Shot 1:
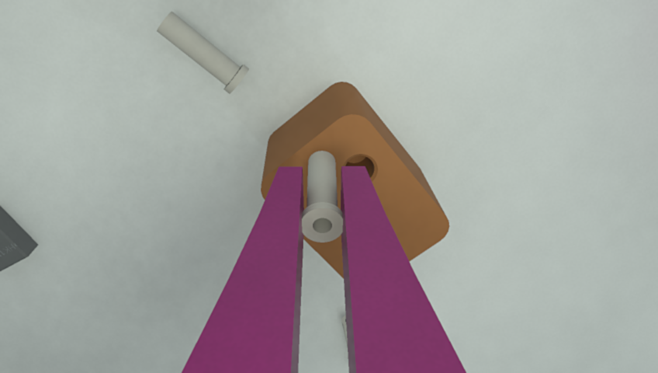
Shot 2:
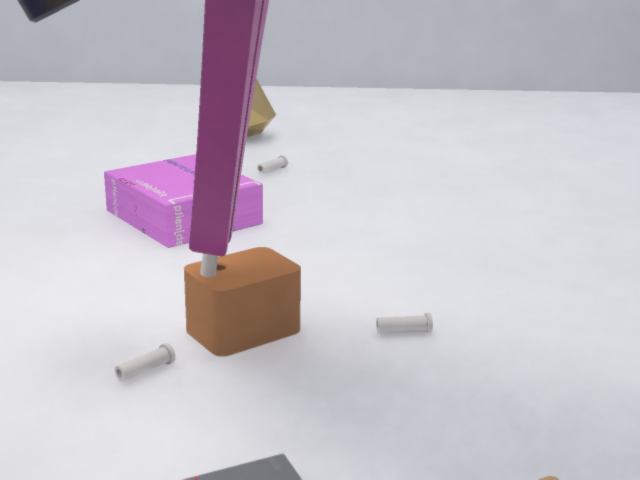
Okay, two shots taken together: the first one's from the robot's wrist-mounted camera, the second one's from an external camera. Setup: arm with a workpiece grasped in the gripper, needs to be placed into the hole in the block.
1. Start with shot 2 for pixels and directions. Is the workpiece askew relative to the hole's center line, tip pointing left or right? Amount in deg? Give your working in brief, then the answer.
Tip at [208, 273]
10 mm back along its center line: [210, 252]
If it were straight, that would be at [207, 252]
The difference has a component of 3.2 px right
At about 2.38 px/mm, that's 3.2 / 2.38 = 1.3 mm
Its back end leans asin(1.3 / 10) = 7° that way, so its tip points left
So: Left, 7 degrees
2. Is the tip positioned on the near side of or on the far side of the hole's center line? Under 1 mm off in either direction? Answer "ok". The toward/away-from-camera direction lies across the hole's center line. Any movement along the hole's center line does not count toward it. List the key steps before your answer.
Shot 2: tip at [208, 273], hole at [217, 266]
Shot 1: tip at [321, 162], hole at [359, 170]
Let g be the gap along the axis, d the offset away from shot 2's camera, and s the offset to the right in shot 2
s ≈ -4.2 mm
In shot 2 it looks -3.0 mm out along the axis: 0.92 g + 0.4 d = -3.0
In shot 1 it looks -8.4 mm across the axis (right is positive): 1.0 d - 0.1 s = -8.4
Solving: g = 0.6 mm, d = -8.8 mm
So: Near side
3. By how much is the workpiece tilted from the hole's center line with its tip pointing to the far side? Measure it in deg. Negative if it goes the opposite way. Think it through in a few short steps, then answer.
If it were straight, the workpiece would be seen about 66° from end-on
It's seen about 63° from end-on
Its back end leans 66 - 63 = 3° to the near side, so its tip points to the far side
So: 3
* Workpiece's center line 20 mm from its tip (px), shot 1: [322, 212]
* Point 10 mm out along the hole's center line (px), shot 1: [364, 188]
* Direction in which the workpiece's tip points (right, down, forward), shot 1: [-0.02, -0.57, 0.82]
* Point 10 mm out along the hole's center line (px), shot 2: [217, 245]
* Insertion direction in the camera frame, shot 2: [-0.02, 0.93, 0.37]
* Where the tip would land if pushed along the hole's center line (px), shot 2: [208, 275]
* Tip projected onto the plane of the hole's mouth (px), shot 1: [321, 161]
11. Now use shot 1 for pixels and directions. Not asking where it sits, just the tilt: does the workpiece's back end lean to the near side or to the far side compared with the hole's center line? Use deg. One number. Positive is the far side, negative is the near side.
8
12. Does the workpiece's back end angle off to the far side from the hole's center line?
Yes
